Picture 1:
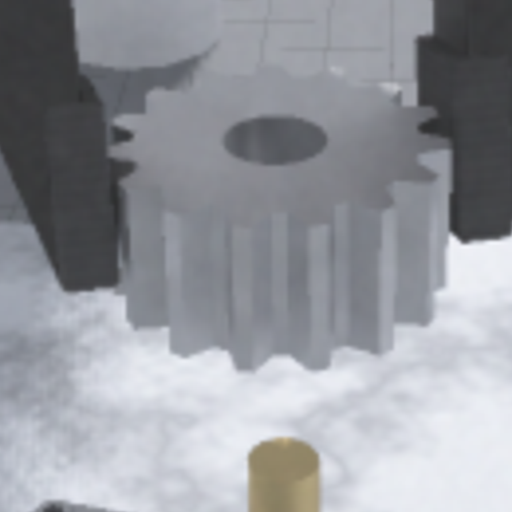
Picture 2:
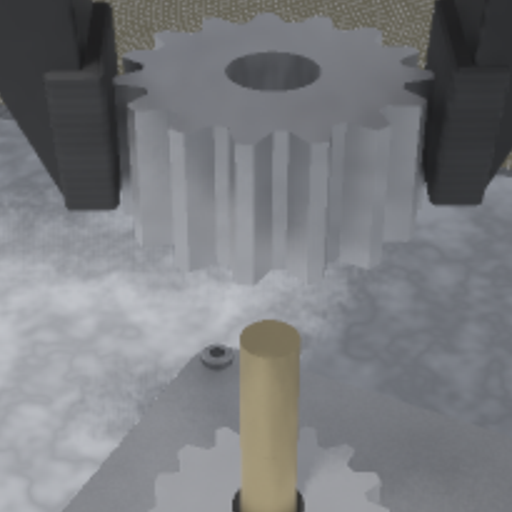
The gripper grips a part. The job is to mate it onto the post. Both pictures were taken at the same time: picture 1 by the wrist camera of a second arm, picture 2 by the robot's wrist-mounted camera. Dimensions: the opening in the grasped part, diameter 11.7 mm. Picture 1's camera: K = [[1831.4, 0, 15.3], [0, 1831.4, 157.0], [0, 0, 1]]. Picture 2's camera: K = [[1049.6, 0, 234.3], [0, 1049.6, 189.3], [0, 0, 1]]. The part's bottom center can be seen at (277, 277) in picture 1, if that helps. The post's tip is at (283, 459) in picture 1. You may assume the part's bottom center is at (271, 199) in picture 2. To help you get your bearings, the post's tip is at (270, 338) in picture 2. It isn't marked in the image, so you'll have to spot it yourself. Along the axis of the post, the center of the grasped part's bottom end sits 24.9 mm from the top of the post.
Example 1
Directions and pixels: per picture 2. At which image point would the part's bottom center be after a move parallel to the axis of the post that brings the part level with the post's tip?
(270, 349)
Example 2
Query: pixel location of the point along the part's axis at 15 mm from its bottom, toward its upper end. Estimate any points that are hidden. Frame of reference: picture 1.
(275, 165)
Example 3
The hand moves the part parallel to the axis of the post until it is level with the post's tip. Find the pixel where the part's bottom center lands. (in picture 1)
(279, 447)
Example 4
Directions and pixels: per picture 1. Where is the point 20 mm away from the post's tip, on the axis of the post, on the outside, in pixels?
(281, 323)
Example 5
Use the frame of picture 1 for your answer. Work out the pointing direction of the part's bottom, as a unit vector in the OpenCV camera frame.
[0.08, 0.88, 0.48]
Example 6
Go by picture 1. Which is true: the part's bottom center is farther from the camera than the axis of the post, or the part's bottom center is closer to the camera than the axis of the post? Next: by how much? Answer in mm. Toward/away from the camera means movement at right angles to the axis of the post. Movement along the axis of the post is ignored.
Farther, 2 mm
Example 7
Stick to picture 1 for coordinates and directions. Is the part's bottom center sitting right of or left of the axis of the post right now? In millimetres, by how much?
0 mm
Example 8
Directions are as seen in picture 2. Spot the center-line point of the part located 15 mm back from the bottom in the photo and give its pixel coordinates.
(272, 95)
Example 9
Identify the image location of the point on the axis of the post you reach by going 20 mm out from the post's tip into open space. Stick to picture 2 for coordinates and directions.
(271, 221)
